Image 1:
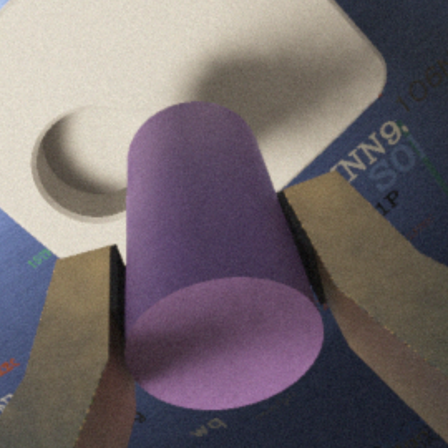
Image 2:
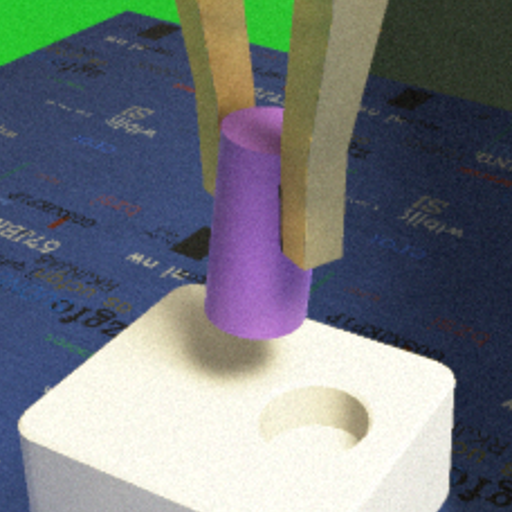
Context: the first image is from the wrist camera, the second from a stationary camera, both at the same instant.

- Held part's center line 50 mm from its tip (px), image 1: [223, 335]
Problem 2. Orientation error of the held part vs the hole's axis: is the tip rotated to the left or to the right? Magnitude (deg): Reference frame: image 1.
Right, 1.7 degrees
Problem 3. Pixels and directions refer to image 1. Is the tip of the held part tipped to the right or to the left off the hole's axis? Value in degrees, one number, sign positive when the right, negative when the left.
1.7
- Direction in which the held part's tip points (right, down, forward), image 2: [-0.13, 0.89, 0.44]
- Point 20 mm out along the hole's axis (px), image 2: [313, 354]
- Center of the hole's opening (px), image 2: [314, 416]
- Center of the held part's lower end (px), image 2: [255, 309]
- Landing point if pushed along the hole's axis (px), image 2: [257, 376]
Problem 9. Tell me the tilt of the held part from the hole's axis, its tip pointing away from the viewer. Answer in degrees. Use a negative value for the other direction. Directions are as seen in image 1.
-7.1
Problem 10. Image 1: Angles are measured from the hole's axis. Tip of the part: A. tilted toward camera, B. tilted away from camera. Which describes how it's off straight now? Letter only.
A
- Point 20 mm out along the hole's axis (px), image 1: [92, 203]
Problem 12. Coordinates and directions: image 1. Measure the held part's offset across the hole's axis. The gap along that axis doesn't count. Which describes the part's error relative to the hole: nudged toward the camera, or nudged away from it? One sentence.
It's nudged toward the camera.
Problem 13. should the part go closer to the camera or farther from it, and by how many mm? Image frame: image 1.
farther from the camera, 8.7 mm
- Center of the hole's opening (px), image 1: [95, 166]
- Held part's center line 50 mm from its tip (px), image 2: [274, 141]
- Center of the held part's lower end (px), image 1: [193, 161]
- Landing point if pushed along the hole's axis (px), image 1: [183, 125]
